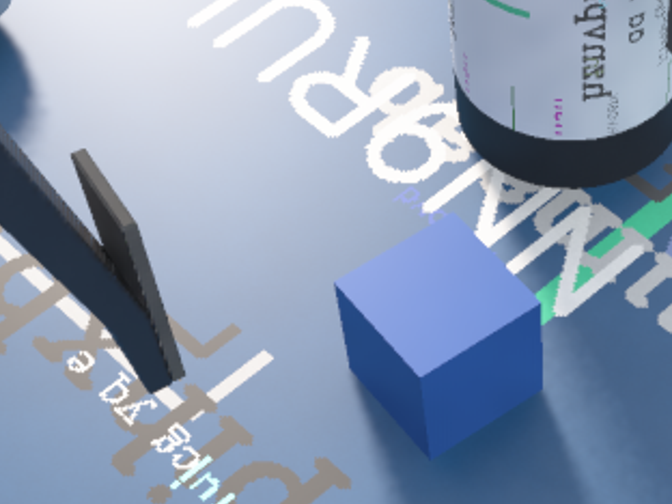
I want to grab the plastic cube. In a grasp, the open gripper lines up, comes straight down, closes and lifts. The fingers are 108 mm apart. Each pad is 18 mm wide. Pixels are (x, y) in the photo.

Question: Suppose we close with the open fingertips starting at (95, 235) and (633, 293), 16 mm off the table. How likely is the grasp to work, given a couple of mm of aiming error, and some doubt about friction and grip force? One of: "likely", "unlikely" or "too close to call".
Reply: unlikely
